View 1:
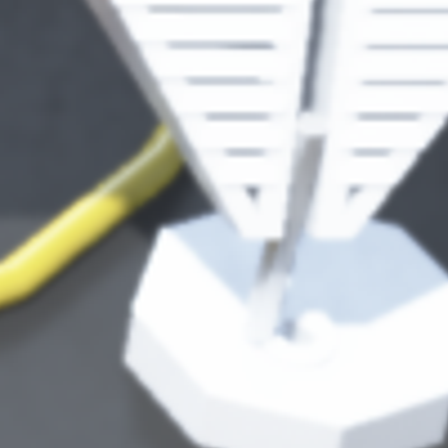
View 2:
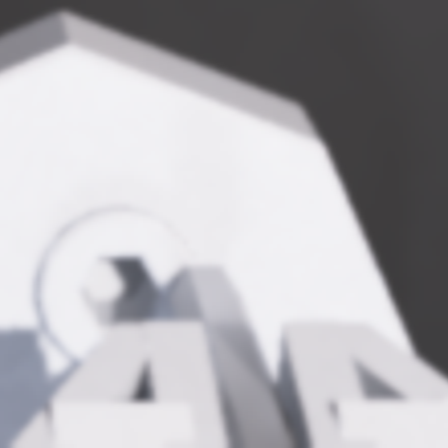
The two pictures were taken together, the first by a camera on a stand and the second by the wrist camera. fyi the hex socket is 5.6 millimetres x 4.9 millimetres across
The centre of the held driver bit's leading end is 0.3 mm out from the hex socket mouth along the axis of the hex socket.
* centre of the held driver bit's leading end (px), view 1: [258, 333]
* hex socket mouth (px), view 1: [298, 333]
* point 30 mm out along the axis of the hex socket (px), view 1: [335, 161]
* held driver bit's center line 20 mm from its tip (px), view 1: [286, 225]
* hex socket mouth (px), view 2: [120, 294]
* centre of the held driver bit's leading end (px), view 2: [206, 294]
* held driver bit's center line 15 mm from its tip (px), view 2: [230, 368]
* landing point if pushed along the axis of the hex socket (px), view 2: [205, 292]
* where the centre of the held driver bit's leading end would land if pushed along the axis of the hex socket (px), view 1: [257, 334]

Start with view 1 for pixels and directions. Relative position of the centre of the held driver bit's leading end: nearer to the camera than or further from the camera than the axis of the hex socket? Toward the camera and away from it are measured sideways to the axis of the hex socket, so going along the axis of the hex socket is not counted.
nearer

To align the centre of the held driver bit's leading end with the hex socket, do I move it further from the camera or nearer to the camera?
further

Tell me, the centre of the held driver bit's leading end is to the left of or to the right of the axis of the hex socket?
left

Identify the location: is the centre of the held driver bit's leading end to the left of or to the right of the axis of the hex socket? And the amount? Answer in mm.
5.4 mm left

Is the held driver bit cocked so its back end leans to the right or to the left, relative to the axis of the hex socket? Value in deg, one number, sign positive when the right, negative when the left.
2

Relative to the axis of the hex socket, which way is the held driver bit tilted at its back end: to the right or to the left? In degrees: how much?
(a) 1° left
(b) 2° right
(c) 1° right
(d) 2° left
b

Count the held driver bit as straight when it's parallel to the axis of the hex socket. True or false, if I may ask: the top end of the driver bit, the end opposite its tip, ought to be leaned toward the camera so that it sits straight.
False

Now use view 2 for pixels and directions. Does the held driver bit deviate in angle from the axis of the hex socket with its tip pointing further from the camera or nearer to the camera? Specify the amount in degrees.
4° further

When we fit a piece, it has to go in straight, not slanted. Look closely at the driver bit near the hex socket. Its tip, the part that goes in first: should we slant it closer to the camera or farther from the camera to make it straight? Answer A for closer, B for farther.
A
